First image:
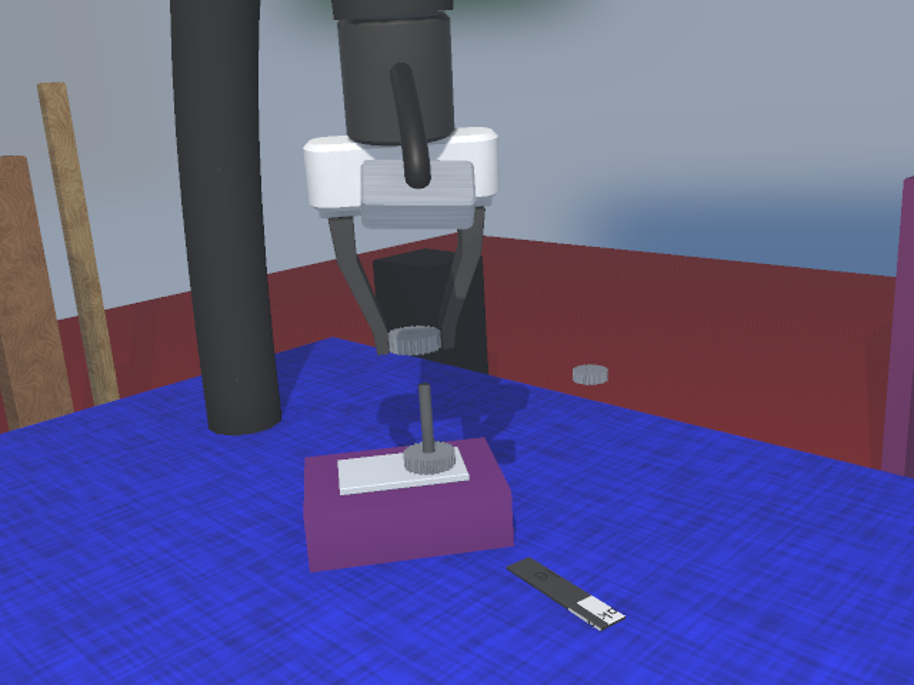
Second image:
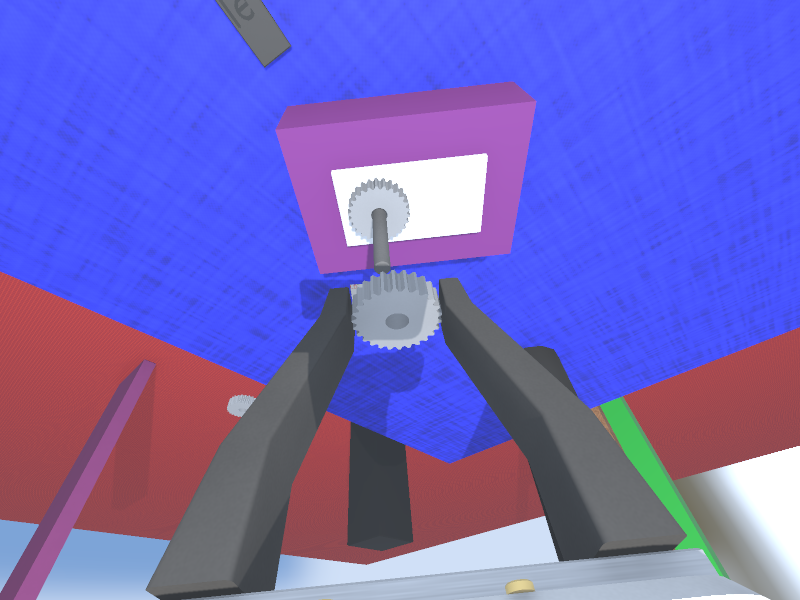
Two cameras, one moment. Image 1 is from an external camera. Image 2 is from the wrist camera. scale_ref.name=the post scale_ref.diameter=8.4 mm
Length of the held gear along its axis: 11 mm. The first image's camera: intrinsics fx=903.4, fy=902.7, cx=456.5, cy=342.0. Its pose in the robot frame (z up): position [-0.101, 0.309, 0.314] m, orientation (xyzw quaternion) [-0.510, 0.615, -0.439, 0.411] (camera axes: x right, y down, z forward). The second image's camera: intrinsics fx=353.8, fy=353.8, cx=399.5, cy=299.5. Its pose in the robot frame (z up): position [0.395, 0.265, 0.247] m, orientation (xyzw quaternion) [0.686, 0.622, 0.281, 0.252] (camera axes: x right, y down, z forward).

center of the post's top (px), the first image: (424, 384)
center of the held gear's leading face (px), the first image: (414, 347)
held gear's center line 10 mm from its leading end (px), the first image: (413, 333)
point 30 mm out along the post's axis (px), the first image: (421, 343)
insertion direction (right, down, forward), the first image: [0.06, 0.96, 0.28]
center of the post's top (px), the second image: (382, 268)
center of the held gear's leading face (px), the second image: (395, 303)
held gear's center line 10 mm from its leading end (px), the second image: (397, 320)
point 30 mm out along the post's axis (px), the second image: (384, 312)
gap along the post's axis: 28.7 mm
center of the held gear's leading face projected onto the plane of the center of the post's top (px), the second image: (391, 262)
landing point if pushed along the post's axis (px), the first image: (417, 386)
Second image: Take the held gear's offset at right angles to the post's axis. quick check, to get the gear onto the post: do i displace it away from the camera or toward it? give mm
away from the camera, 3.8 mm
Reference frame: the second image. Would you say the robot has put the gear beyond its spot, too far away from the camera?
No
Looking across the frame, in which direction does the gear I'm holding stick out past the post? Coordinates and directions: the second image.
To the right.
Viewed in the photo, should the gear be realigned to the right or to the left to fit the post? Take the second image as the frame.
Left
